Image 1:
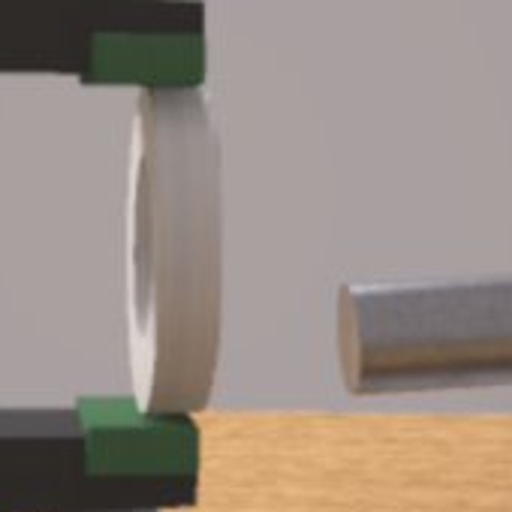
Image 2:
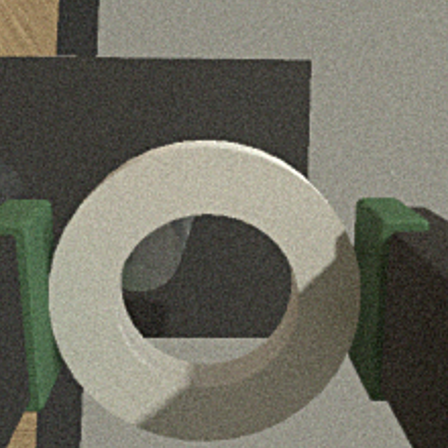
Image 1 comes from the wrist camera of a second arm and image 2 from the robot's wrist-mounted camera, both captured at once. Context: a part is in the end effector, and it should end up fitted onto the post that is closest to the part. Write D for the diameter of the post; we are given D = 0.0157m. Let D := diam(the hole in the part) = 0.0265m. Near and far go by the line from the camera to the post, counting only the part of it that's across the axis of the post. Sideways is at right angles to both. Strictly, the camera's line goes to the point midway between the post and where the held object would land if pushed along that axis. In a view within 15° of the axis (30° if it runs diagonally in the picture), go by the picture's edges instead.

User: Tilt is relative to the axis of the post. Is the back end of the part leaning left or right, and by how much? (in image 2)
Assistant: Right, 3.5°

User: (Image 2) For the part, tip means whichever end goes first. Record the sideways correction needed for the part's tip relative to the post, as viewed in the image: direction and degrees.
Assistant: Right, 3.5°

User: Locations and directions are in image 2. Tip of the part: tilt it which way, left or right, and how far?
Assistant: 3.5° to the right

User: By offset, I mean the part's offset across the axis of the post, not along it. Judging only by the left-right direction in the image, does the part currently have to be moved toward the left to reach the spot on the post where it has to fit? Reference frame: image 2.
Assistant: Yes

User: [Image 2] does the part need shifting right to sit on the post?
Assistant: no
